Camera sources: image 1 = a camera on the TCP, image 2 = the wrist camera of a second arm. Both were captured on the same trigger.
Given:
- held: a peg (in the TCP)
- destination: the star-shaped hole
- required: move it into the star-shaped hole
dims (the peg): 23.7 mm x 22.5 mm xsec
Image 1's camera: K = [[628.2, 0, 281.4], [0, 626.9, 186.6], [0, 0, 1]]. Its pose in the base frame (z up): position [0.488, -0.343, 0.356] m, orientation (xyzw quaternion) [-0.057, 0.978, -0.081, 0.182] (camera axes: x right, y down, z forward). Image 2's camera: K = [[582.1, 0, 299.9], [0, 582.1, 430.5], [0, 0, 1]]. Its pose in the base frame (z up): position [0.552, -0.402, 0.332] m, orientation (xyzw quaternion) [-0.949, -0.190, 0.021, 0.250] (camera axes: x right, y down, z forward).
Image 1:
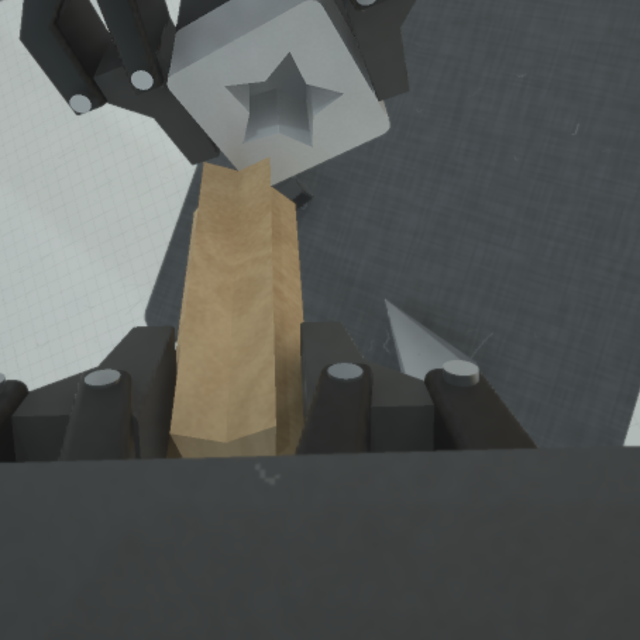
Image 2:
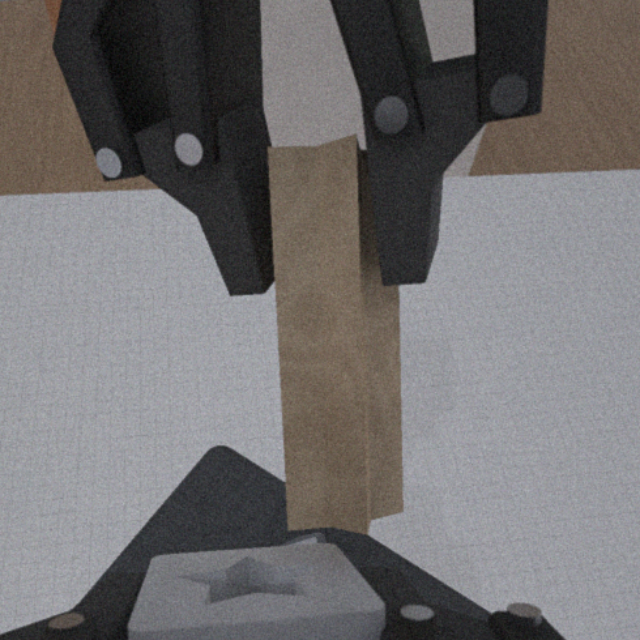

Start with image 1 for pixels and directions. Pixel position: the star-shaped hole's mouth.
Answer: [282, 106]
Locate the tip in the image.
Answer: [242, 195]
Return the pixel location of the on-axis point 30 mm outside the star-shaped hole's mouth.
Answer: [290, 201]
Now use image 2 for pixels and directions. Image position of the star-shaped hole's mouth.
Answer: [252, 578]
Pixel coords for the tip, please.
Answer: [339, 515]
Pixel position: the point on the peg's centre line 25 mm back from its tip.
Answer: [334, 387]
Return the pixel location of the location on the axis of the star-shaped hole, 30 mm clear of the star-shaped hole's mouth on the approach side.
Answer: [245, 401]
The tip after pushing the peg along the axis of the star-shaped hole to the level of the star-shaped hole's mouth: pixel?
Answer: [340, 551]
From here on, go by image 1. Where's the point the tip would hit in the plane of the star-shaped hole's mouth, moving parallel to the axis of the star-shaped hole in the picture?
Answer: [242, 174]
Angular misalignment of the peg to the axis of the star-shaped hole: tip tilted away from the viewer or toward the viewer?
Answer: away
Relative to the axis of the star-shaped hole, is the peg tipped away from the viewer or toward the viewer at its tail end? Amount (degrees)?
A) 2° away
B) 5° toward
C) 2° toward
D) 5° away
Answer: B
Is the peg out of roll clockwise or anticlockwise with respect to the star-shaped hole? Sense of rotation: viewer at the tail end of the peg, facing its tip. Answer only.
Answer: clockwise
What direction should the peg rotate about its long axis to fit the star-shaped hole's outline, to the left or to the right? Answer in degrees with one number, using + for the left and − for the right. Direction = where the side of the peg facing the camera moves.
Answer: 25
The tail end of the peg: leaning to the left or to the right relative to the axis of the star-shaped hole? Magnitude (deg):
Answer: left, 1°
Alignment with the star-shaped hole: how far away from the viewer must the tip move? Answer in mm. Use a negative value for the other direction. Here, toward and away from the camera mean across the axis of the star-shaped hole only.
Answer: -19.5
